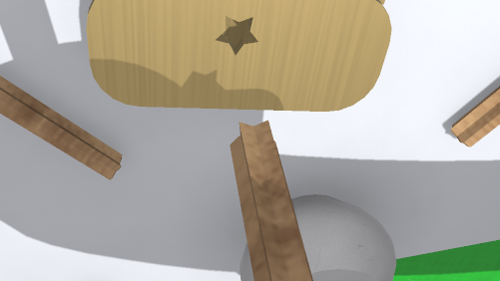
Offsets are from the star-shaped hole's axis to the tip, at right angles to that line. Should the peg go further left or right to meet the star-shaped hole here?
right
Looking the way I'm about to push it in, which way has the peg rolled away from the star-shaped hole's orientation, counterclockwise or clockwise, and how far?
Counterclockwise, 5°.
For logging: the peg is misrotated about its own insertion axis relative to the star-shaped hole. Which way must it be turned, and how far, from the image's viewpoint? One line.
clockwise 5 degrees
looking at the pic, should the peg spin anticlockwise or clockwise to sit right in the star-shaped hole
clockwise
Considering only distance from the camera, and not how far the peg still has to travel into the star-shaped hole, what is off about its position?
It is too far from the camera
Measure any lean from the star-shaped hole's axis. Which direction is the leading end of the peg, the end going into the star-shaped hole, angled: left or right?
left
